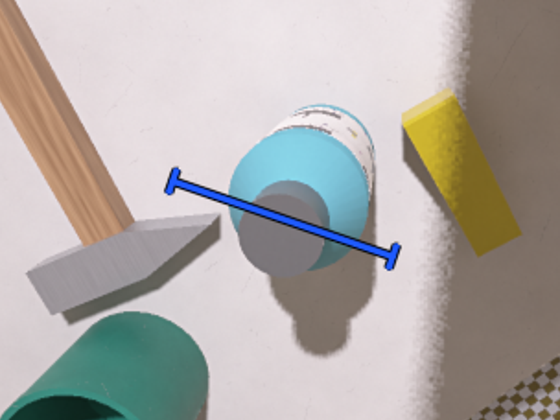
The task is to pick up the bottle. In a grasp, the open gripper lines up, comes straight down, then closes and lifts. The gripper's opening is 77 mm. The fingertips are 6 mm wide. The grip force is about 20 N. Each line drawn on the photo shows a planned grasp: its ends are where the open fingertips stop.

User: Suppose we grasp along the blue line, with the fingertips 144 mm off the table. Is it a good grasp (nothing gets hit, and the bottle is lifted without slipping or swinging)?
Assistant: Yes.
